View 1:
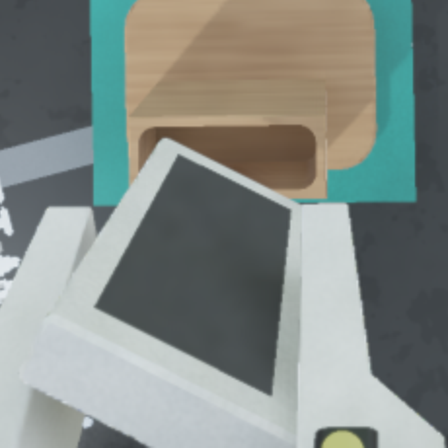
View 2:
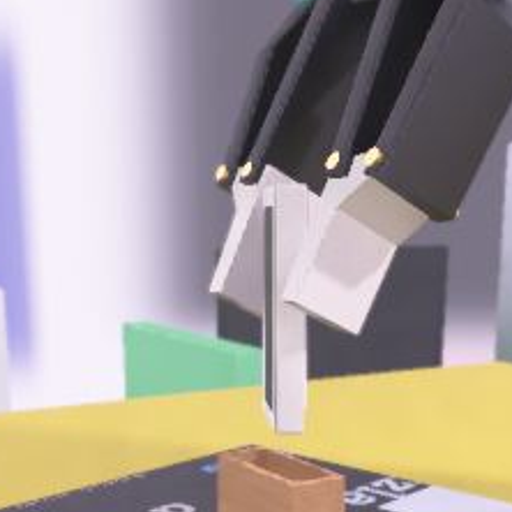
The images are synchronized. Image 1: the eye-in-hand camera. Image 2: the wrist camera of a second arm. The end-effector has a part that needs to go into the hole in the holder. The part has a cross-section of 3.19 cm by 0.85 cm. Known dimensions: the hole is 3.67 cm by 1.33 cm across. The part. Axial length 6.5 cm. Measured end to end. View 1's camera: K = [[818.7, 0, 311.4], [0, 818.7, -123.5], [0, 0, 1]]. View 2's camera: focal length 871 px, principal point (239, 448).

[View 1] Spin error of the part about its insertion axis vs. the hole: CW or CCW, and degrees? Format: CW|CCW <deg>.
CW 27
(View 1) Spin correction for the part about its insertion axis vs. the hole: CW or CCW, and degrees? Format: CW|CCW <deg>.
CCW 27
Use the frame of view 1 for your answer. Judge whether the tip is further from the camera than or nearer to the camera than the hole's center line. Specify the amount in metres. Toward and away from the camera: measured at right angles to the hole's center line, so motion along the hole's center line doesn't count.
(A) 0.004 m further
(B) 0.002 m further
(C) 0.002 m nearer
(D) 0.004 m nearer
B
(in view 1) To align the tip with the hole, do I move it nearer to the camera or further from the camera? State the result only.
Nearer
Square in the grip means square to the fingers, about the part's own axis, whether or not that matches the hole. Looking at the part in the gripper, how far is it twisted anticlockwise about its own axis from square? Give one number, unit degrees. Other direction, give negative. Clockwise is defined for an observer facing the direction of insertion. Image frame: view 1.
-27
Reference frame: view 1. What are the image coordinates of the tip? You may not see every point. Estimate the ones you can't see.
(228, 192)
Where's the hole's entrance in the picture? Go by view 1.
(227, 158)
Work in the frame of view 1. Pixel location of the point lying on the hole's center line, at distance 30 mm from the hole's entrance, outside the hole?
(205, 217)
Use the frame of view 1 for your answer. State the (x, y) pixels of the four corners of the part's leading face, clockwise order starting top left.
(164, 139), (308, 211), (291, 244), (148, 173)
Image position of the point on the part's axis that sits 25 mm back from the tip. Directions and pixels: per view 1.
(209, 250)
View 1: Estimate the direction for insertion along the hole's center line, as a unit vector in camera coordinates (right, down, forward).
[0.02, 0.01, 1.00]
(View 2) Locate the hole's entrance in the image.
(278, 464)
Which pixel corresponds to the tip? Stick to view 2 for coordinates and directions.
(282, 421)
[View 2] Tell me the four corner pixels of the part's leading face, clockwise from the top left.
(264, 411), (288, 410), (302, 433), (276, 434)
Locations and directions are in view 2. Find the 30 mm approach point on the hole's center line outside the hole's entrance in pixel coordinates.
(278, 361)
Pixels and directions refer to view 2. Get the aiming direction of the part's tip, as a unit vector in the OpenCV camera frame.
[0.01, 0.97, 0.25]
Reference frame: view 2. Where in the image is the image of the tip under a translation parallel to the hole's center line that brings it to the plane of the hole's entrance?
(282, 461)
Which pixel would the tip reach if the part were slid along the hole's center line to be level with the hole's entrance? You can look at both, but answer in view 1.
(234, 170)
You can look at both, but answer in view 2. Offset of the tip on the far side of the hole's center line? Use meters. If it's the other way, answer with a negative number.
0.003
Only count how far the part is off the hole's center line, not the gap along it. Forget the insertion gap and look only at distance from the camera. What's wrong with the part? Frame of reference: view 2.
Too far from the camera.
